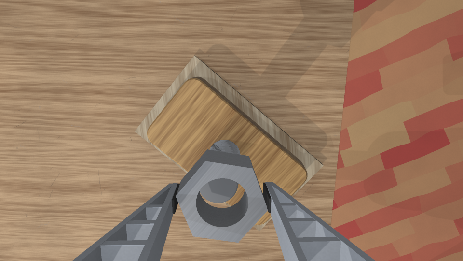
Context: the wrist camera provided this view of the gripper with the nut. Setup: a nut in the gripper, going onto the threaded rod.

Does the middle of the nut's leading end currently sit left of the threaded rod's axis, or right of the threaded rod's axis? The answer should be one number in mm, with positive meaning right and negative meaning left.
3

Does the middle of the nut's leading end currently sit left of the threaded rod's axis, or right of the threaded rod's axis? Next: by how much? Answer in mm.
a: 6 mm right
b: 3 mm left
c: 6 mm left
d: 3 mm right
d

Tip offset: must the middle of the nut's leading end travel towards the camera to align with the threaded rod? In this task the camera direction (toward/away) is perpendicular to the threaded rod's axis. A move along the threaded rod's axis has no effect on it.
No
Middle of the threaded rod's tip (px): (217, 184)
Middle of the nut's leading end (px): (222, 186)
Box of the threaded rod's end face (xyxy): [198, 166, 236, 202]
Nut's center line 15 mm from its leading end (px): (222, 198)
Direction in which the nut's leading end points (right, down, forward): [-0.03, -0.21, 0.98]
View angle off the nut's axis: 22°
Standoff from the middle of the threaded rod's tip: 8 mm
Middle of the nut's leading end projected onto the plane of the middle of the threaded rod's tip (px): (223, 181)
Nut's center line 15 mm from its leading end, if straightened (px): (219, 198)
